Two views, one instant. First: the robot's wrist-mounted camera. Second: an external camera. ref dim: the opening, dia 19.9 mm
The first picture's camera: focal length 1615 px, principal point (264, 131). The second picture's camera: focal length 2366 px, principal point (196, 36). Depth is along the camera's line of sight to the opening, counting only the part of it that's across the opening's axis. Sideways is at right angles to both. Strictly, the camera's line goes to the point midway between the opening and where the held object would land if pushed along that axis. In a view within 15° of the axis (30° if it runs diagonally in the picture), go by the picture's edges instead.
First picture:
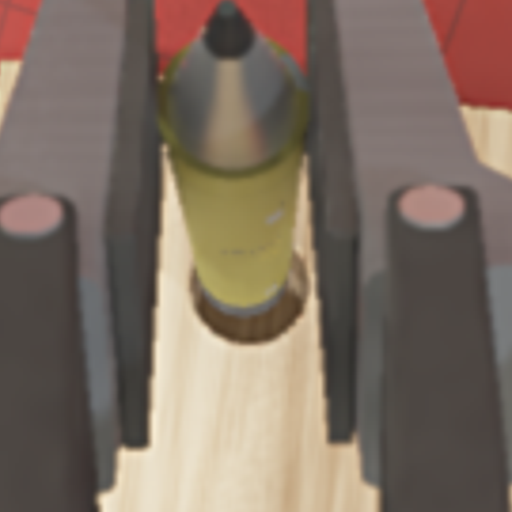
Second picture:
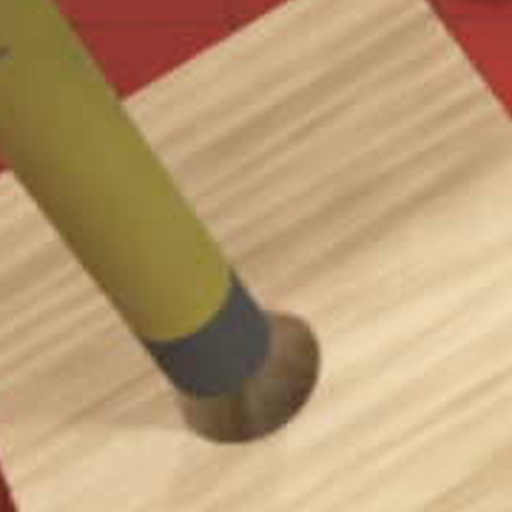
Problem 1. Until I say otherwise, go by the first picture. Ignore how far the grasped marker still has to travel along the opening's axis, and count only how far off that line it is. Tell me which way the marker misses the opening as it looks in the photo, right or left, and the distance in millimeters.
Left, 0.9 millimeters
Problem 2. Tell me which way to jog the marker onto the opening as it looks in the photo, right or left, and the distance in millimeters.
Right, 0.9 millimeters
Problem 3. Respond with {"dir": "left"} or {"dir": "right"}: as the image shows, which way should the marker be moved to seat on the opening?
{"dir": "right"}
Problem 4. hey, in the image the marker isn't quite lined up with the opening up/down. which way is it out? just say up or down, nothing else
up
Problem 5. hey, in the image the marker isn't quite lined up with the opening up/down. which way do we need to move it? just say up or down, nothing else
down
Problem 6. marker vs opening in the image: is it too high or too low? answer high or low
high
